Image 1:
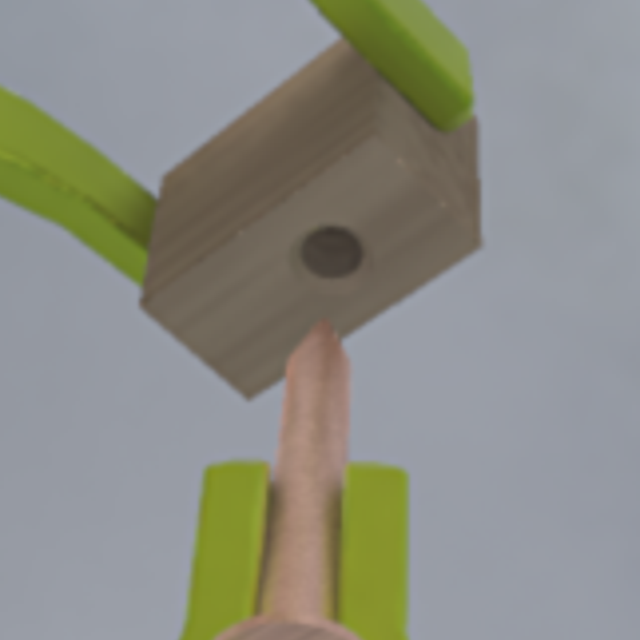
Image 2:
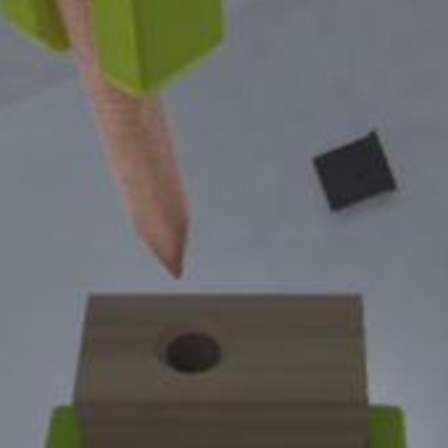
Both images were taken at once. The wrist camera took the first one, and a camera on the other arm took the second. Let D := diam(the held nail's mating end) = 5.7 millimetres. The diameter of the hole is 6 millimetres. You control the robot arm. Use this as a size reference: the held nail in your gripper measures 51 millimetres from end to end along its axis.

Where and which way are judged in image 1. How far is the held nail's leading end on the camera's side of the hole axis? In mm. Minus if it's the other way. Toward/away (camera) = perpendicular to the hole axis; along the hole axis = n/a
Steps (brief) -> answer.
Image 1: tip at [324, 322], hole at [331, 260]
Image 2: tip at [177, 275], hole at [192, 345]
Let g be the gap along the axis, d the offset away from image 1's camera, and s the offset to the right in image 1
s ≈ -0.3 mm
In image 1 it looks 5.5 mm out along the axis: 0.59 g + 0.8 d = 5.5
In image 2 it looks -0.8 mm across the axis (right is positive): 0.78 d - 0.63 s = -0.8
Solving: g = 11.0 mm, d = -1.3 mm
=> 1.3

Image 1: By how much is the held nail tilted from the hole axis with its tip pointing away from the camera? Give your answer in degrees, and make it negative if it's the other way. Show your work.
Tip at [324, 322]
30 mm back along its center line: [306, 513]
If it were straight, that would be at [308, 562]
The difference has a component of 45.3 px towards the camera
At about 9.01 px/mm, that's 45.3 / 9.01 = 5.0 mm
Its tail end leans asin(5.0 / 30) = 10° that way, so its tip points away from the camera
=> 10
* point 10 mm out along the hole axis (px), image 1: [327, 326]
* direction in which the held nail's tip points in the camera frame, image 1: [0.02, -0.63, 0.78]
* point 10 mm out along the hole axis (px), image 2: [186, 275]
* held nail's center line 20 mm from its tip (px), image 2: [131, 118]
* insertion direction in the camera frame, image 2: [0.00, 0.60, 0.80]
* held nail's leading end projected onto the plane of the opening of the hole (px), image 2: [185, 353]
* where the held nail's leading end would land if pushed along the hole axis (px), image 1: [329, 248]

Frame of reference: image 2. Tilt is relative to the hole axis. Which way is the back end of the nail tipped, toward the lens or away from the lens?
Toward the lens

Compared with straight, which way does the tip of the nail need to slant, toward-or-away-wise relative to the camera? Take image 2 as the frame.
Toward the camera
